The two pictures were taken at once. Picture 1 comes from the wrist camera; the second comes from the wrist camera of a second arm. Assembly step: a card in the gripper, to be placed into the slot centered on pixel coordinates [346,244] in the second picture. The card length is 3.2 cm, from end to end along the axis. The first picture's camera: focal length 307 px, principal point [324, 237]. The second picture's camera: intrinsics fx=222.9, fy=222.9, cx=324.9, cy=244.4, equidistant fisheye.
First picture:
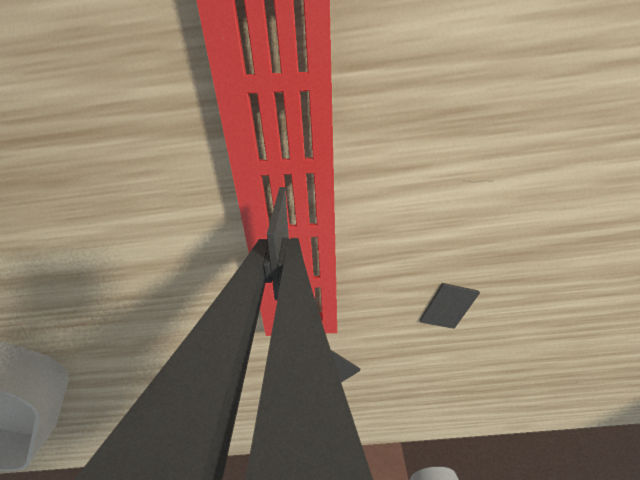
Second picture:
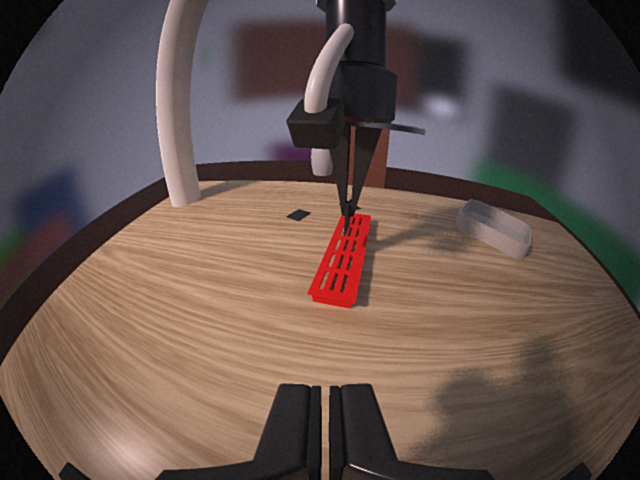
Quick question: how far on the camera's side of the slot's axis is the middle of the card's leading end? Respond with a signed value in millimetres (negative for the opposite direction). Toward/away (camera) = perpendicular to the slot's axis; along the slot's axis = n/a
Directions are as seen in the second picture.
4.0
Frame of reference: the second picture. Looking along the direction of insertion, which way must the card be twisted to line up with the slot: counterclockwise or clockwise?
counterclockwise
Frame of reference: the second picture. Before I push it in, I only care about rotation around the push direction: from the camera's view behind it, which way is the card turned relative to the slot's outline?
Clockwise
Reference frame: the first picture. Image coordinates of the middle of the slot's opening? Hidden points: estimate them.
[290, 202]
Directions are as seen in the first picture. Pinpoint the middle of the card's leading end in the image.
[284, 216]
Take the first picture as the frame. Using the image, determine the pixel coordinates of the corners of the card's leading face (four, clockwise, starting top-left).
[279, 187], [285, 186], [289, 243], [284, 243]
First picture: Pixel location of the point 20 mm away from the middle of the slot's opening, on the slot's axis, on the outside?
[285, 224]
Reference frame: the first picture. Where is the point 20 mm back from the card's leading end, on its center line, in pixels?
[278, 246]
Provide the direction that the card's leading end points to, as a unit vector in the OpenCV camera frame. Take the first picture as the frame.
[-0.02, -0.53, 0.85]
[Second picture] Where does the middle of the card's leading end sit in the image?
[346, 230]
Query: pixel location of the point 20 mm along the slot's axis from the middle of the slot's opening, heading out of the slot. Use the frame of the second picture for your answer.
[347, 229]
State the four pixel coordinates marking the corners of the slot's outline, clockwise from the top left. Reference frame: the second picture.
[346, 238], [349, 239], [345, 250], [342, 250]
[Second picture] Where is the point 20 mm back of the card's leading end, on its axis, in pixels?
[348, 213]
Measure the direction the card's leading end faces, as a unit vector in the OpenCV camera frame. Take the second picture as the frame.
[-0.01, 0.83, 0.56]
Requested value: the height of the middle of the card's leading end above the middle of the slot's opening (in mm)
21.3 mm
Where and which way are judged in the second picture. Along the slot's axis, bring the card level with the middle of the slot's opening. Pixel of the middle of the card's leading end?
[345, 246]
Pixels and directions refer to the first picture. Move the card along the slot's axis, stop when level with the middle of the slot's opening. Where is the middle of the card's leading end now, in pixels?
[289, 193]
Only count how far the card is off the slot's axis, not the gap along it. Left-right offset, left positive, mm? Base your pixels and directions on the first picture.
1.0 mm
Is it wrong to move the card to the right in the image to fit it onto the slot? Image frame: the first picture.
No
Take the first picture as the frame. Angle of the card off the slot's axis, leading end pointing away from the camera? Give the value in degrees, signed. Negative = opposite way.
0
